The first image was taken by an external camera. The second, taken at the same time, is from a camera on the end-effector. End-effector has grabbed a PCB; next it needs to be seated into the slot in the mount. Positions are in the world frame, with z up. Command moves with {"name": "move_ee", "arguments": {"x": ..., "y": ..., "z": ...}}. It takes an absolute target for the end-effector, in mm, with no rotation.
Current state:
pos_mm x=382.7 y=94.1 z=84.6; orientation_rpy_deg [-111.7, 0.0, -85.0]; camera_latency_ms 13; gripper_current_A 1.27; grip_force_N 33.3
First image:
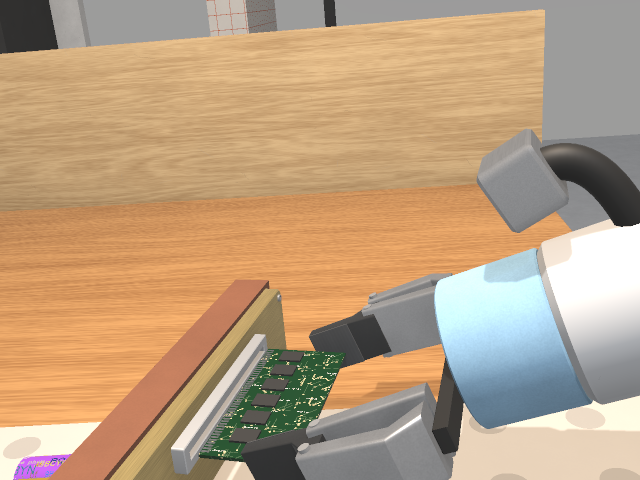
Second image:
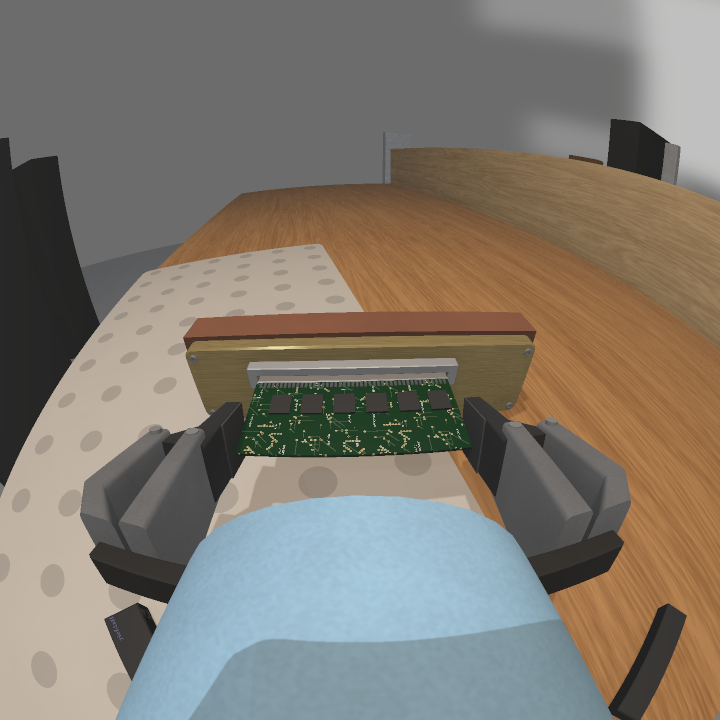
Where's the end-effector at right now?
x=382.7 y=94.1 z=84.6

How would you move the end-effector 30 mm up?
{"name": "move_ee", "arguments": {"x": 382.7, "y": 94.1, "z": 114.6}}
